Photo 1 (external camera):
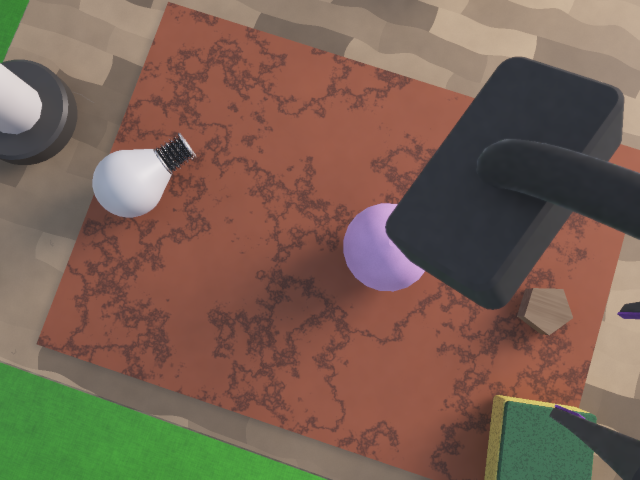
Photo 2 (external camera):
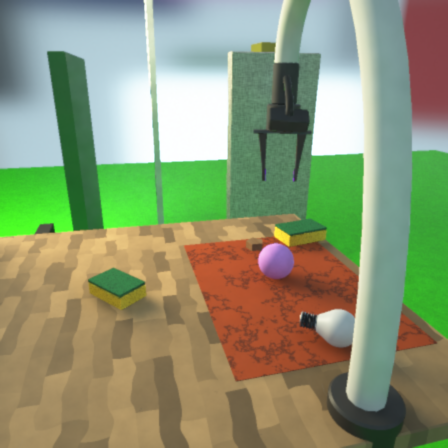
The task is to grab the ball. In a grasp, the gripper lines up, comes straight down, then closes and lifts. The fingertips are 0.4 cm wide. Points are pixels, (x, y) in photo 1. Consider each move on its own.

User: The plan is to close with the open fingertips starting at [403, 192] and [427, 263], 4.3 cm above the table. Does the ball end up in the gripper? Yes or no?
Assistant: No

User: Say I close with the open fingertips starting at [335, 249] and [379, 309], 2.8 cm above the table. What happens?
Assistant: A finger catches its edge, and pushes it aside.

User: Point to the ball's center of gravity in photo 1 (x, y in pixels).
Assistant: [387, 247]
